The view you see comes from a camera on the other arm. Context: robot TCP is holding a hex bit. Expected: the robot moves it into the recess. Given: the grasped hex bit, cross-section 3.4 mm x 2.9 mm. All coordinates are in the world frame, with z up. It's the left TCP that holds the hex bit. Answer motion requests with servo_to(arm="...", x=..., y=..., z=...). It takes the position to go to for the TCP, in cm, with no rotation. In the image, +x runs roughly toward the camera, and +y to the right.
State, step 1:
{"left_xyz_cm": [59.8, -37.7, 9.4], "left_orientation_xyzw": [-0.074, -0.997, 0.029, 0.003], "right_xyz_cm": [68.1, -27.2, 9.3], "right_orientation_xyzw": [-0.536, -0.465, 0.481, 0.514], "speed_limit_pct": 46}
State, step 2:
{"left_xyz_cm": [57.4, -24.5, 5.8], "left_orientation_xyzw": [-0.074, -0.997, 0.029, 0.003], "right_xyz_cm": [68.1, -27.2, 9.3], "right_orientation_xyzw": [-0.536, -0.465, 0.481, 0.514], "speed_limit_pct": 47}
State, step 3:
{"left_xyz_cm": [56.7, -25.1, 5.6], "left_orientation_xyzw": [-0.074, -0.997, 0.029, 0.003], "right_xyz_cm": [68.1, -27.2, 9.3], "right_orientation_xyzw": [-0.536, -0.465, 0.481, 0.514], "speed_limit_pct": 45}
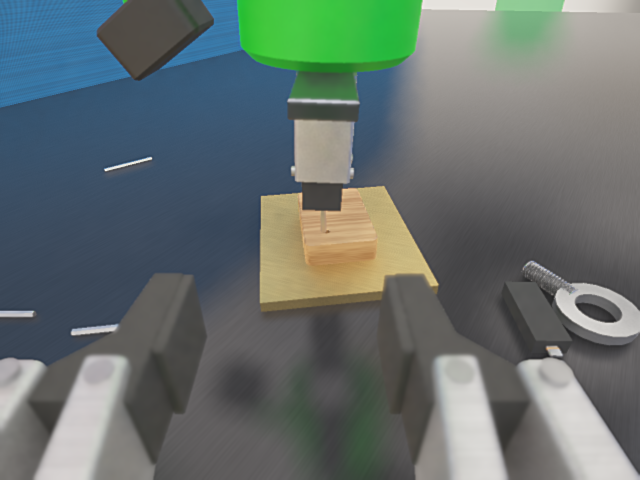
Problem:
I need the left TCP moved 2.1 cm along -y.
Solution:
servo_to(arm="left", x=56.7, y=-27.2, z=5.6)
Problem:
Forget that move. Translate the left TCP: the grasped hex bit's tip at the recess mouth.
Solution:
servo_to(arm="left", x=56.4, y=-24.9, z=5.4)
